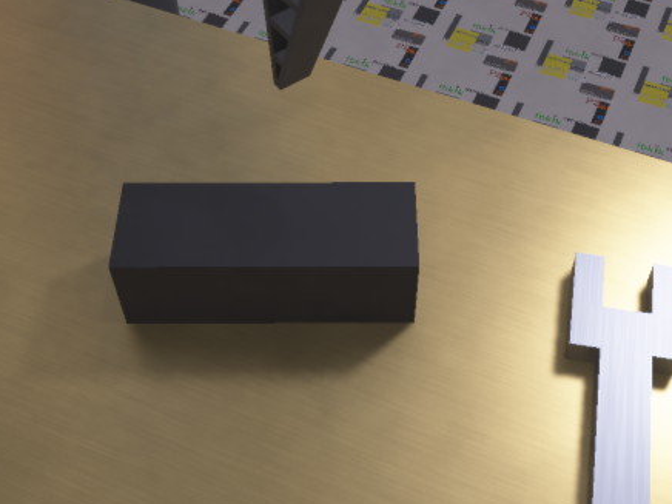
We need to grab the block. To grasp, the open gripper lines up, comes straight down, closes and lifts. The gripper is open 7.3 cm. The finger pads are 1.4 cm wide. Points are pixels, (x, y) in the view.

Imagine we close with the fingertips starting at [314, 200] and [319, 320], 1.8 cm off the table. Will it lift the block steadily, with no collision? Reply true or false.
true
